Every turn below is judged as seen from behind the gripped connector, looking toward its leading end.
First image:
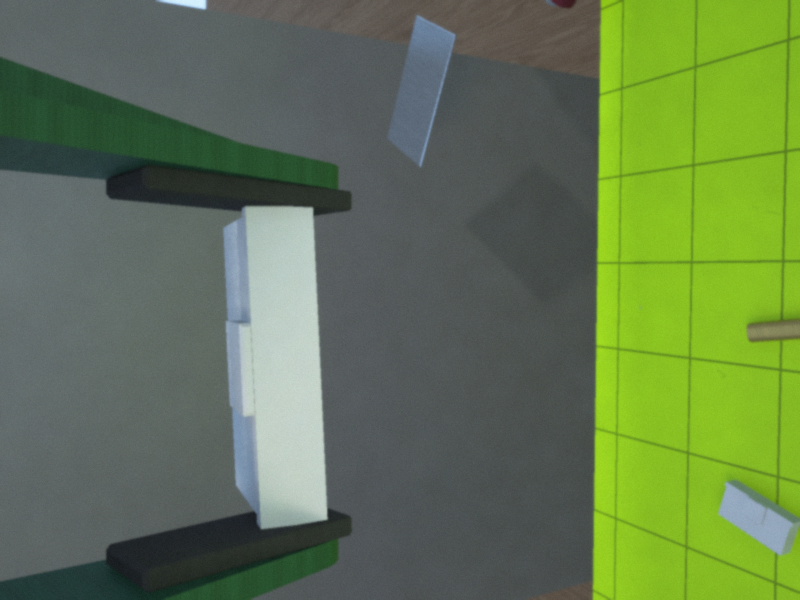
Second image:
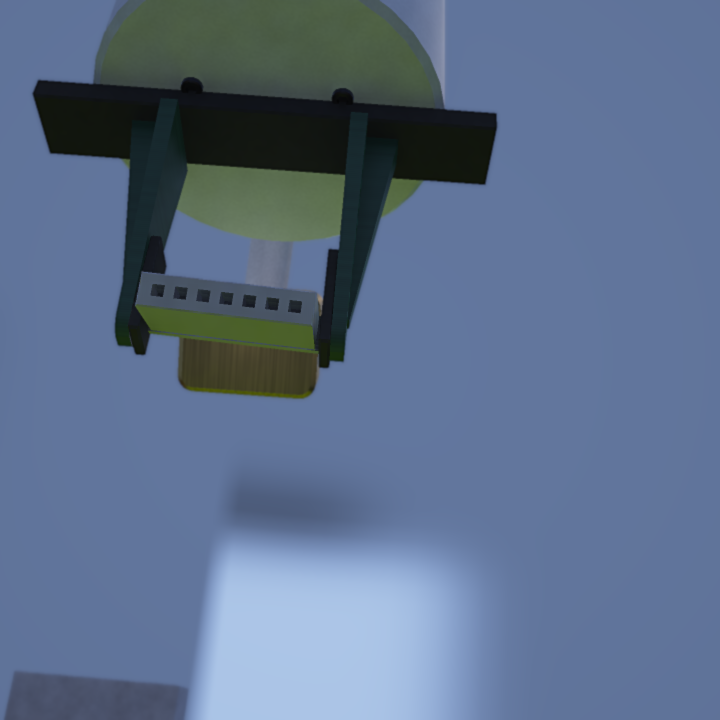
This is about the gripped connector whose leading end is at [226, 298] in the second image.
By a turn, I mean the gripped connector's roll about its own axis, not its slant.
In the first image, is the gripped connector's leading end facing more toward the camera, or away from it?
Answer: Away
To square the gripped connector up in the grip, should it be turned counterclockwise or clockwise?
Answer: Clockwise
